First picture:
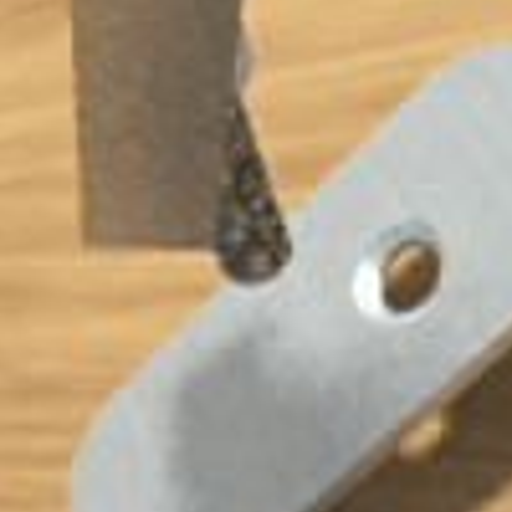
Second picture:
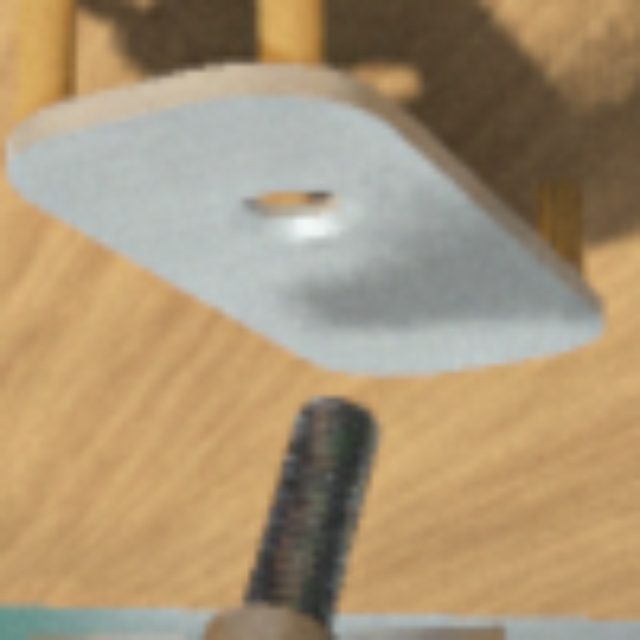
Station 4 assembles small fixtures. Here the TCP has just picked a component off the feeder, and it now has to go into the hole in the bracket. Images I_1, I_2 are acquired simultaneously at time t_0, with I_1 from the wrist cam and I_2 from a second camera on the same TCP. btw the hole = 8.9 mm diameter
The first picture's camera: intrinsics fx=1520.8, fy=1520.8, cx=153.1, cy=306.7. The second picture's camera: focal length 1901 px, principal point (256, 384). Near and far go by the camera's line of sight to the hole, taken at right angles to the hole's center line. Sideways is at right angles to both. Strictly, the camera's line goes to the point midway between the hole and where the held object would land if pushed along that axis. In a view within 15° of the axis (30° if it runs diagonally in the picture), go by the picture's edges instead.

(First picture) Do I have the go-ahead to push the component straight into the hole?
Not yet. Swing the component's rear end 28° toward the bottom of the picture and 13° away from the viewer, pivoting on its leading end. Shift the component 6 mm toward the top of the picture and 1 mm toward the viewer. Then slide it straight in.
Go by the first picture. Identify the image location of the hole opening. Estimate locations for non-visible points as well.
(400, 272)
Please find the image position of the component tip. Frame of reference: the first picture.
(256, 258)
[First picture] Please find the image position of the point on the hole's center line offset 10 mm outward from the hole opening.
(341, 241)
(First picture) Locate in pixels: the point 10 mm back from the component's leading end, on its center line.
(231, 192)
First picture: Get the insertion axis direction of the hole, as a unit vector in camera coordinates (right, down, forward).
[0.72, 0.32, 0.62]
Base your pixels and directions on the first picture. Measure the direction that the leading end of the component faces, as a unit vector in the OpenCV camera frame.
[0.29, 0.63, 0.72]
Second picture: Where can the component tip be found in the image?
(339, 424)
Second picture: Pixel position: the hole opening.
(294, 215)
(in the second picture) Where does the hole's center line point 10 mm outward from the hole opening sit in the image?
(297, 322)
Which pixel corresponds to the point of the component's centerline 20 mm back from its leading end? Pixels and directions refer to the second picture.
(291, 600)
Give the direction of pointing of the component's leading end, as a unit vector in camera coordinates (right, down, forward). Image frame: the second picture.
[0.23, -0.71, 0.67]
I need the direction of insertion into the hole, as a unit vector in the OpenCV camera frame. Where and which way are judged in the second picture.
[-0.02, -0.96, 0.27]
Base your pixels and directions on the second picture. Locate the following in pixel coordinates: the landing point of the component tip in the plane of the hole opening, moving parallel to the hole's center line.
(332, 232)
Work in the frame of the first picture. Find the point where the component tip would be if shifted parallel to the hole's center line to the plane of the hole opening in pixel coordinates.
(367, 314)
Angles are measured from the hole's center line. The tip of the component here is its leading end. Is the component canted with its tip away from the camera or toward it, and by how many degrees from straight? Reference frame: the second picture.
Tip away from the camera, 28°
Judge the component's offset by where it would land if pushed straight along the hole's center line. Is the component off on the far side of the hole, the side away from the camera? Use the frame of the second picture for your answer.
Yes
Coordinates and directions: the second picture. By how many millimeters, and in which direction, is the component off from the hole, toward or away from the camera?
5 mm away from the camera
